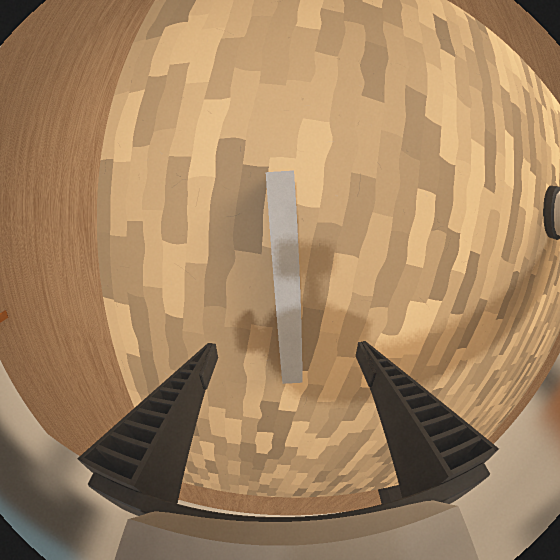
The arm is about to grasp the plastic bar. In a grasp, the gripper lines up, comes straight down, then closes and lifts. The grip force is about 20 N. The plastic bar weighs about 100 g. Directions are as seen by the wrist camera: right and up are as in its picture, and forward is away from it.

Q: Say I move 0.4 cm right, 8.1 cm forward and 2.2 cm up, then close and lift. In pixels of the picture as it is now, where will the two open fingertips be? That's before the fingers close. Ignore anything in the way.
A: (245, 299) and (332, 298)

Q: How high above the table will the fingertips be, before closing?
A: 1.0 cm

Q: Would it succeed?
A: Yes

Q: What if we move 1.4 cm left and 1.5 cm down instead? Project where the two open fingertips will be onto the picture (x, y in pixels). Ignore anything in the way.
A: (195, 372) and (330, 374)

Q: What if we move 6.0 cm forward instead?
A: (236, 328) and (332, 327)
